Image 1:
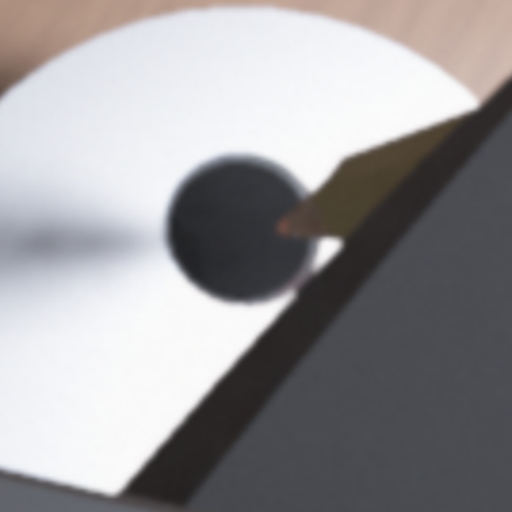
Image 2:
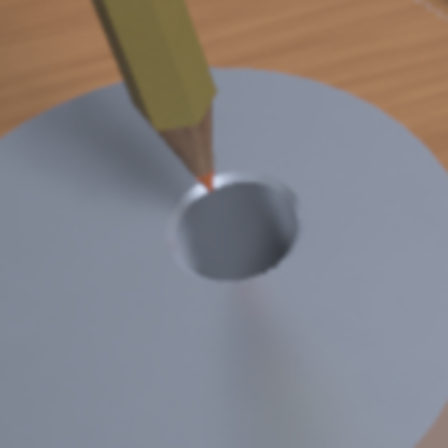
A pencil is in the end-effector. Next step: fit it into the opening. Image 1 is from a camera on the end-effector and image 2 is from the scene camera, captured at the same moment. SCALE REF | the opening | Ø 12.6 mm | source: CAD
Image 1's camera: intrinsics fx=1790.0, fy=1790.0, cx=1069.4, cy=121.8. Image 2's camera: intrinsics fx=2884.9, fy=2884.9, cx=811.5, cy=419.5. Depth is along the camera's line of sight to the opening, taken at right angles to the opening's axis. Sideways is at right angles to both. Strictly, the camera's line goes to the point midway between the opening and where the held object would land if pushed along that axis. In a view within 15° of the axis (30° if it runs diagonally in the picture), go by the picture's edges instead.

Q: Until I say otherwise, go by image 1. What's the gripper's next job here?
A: It's lined up and straight, so guide it straight in.
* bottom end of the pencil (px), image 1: (282, 228)
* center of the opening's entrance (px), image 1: (245, 229)
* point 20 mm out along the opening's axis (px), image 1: (351, 191)
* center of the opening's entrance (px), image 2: (235, 227)
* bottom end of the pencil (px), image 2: (209, 188)
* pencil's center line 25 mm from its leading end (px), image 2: (147, 26)
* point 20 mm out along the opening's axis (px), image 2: (190, 104)
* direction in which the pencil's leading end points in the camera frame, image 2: [0.05, 0.53, 0.85]
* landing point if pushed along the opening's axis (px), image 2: (226, 233)
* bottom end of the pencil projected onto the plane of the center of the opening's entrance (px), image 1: (244, 241)
